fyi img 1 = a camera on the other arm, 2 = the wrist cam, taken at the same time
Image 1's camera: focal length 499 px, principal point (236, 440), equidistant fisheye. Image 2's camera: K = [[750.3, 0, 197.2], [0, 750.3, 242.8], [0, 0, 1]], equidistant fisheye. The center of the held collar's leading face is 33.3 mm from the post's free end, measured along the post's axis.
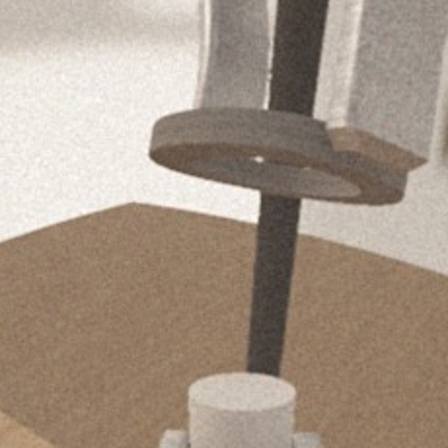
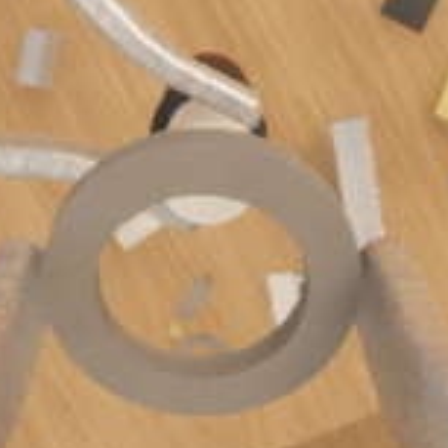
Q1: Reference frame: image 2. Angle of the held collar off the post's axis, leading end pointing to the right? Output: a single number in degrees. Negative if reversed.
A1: -1
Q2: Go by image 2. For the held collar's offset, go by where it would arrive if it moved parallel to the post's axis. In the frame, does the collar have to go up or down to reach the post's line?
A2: It has to go up in the frame.
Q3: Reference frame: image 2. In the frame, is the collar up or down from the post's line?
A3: It's down from the line in the frame.
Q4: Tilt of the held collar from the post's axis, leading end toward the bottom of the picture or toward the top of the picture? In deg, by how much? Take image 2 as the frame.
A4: Up, 10°
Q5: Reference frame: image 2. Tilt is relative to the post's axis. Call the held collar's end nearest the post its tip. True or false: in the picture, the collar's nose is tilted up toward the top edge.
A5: True
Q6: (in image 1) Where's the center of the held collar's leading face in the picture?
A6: (275, 177)
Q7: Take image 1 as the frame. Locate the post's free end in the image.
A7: (242, 389)
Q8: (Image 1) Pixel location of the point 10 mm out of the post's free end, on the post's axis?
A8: (243, 329)
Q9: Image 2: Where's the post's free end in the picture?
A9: (208, 174)
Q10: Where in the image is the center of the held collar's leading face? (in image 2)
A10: (201, 273)
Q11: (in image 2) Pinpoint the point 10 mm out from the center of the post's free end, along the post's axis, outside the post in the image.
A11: (208, 189)
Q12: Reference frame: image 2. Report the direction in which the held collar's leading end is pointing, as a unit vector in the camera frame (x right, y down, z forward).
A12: [0.00, -0.47, 0.88]
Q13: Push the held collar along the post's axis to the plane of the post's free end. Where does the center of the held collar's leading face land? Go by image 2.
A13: (203, 201)
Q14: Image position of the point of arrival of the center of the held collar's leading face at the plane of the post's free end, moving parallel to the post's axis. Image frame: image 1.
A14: (269, 387)
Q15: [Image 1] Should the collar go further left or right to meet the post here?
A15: left
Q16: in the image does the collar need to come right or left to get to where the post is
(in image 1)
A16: left
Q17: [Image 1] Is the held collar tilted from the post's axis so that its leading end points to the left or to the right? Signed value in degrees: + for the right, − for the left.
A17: -8
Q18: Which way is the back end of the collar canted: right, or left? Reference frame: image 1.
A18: It's canted right.
